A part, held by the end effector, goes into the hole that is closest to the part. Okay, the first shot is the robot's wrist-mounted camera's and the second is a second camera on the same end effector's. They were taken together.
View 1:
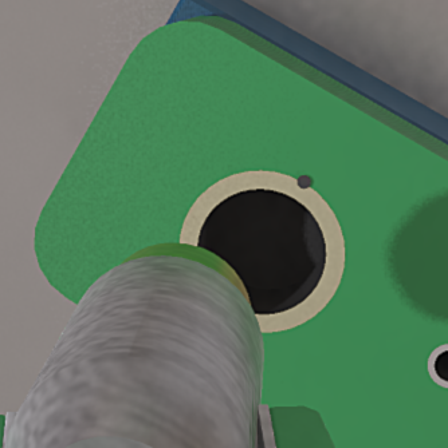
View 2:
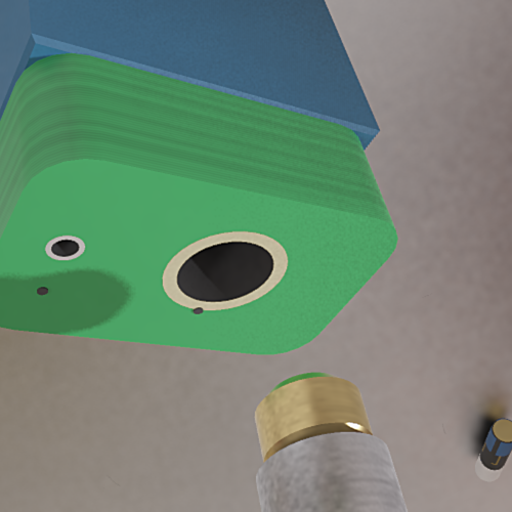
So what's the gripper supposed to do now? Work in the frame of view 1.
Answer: Tilt the part's rear end 2.0 degrees left and 3.1 degrees up in the image, pivoting on its tip. Shift the part 8.3 mm right and 0.6 mm up in the image. Then slide it straight in.
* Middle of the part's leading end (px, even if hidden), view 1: (177, 308)
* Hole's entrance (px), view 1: (261, 252)
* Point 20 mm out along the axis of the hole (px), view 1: (250, 288)
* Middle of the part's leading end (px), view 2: (304, 393)
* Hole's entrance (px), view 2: (225, 272)
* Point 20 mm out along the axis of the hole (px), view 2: (247, 362)
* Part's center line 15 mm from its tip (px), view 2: (324, 473)
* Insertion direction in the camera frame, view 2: [-0.23, -0.76, 0.61]
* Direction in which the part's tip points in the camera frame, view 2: [-0.19, -0.73, 0.65]
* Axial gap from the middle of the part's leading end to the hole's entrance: 28.5 mm
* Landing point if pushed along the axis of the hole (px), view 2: (268, 263)
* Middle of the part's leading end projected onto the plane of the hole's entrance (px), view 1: (204, 253)

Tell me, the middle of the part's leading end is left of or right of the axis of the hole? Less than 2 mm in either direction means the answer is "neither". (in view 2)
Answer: Right

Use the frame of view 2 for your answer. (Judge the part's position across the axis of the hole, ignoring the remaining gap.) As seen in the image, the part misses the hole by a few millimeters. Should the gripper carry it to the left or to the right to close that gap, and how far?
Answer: To the left, 8.3 mm

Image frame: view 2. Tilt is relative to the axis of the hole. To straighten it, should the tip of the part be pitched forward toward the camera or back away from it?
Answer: The tip should be pitched forward toward the camera.

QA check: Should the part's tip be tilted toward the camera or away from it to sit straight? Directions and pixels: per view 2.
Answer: The tip should be tilted 3.3° toward the camera.
